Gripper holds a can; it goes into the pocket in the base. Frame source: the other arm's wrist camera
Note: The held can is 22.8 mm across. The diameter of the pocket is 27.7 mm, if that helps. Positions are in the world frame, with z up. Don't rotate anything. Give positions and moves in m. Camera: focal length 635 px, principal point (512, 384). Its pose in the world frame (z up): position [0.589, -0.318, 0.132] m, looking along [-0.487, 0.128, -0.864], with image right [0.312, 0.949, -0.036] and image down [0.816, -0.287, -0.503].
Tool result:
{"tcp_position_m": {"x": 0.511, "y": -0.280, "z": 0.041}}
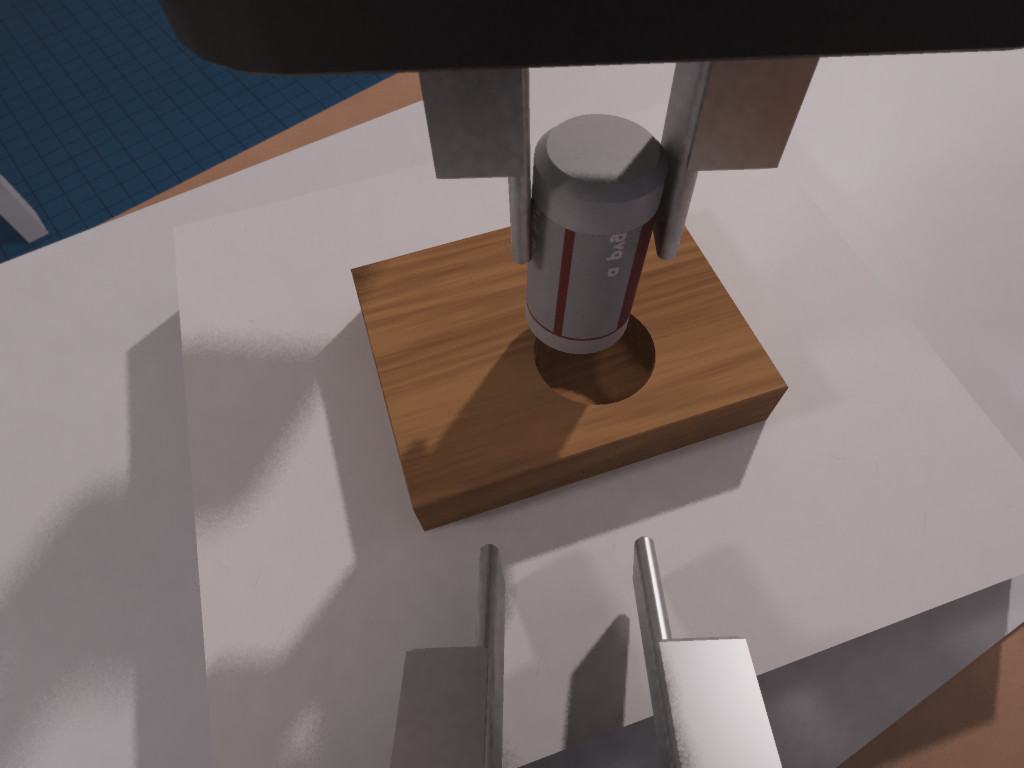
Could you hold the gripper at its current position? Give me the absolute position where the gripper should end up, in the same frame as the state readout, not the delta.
{"x": 0.511, "y": -0.280, "z": 0.041}
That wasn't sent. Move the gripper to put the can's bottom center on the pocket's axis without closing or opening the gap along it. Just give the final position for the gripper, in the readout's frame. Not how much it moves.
{"x": 0.517, "y": -0.277, "z": 0.041}
